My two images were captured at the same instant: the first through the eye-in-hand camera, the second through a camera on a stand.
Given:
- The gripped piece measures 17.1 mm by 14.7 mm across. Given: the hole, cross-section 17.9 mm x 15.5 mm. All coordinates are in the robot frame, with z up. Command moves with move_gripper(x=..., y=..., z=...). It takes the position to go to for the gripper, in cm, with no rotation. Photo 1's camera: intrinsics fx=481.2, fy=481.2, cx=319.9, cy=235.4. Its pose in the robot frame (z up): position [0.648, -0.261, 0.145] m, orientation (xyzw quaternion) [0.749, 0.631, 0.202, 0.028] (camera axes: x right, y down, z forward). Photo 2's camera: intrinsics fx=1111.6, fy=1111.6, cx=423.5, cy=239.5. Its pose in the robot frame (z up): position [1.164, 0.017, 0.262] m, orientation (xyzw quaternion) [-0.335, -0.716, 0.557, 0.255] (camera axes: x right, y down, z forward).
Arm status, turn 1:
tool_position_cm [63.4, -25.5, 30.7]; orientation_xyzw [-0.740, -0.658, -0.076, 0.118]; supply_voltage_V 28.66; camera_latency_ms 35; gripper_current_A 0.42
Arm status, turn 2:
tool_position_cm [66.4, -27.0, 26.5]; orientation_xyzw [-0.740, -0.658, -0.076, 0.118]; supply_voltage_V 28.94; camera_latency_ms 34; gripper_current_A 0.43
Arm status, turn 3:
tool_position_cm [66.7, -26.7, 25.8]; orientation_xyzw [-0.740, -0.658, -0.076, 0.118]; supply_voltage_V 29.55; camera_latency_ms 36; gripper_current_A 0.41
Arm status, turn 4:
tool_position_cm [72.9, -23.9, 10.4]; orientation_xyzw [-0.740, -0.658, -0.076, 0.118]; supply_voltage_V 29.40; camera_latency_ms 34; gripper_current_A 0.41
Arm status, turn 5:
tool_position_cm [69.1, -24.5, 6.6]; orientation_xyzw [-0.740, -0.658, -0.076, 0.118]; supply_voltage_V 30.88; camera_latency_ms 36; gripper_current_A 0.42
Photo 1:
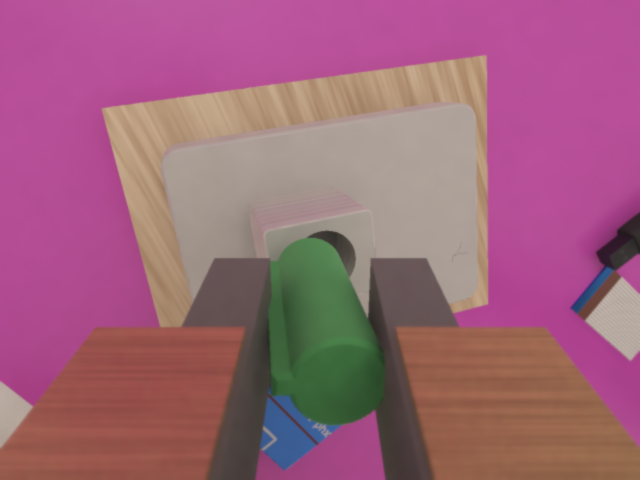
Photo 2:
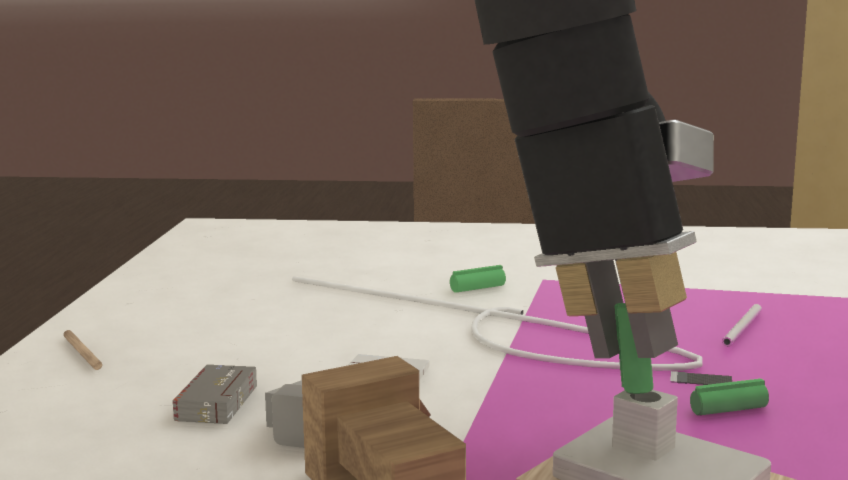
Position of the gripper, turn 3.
[66.7, -26.7, 25.8]
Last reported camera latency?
36 ms
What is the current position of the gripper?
[69.1, -24.5, 6.6]
